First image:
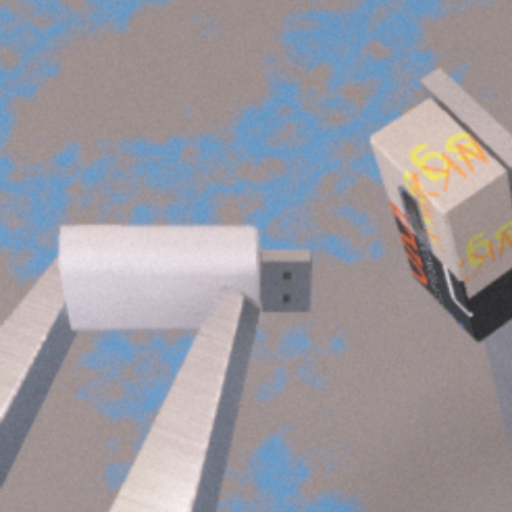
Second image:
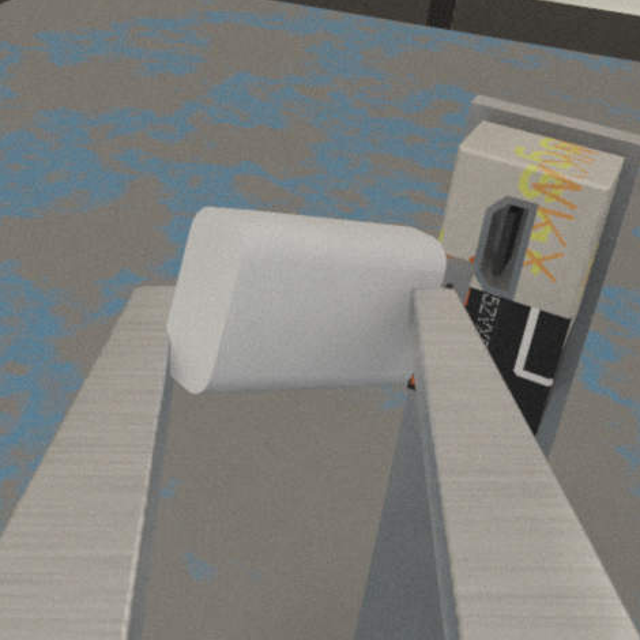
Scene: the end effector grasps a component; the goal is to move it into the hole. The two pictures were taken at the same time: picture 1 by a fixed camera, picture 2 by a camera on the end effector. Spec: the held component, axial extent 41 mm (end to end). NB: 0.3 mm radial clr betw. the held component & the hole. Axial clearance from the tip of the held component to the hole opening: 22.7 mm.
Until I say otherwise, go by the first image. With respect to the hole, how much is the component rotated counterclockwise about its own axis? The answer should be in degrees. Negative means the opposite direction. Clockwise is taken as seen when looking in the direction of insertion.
+4
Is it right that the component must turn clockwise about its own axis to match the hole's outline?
Yes
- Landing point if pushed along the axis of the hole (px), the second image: [492, 243]
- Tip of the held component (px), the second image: [450, 307]
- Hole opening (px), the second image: [502, 246]
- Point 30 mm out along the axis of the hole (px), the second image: [445, 336]
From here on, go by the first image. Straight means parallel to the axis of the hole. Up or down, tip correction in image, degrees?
Up 34°
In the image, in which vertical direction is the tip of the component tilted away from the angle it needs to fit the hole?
Down
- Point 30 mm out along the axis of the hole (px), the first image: [282, 305]
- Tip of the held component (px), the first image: [310, 277]
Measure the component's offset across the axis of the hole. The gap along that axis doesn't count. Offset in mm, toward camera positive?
-1 mm
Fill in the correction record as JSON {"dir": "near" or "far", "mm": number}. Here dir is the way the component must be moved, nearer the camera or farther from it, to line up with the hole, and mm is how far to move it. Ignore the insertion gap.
{"dir": "near", "mm": 1}
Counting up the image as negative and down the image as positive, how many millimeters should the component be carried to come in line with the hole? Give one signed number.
+1 mm
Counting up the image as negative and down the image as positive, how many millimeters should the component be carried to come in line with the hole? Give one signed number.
+1 mm
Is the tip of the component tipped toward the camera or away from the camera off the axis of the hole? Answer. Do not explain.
Toward
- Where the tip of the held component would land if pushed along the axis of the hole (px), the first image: [409, 211]
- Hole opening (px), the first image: [414, 216]
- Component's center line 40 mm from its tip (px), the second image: [208, 300]
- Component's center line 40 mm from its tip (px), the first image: [73, 278]
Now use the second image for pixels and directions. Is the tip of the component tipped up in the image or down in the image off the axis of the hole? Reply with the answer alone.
Down
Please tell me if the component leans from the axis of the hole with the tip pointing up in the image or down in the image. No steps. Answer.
Down
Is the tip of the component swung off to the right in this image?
Yes.
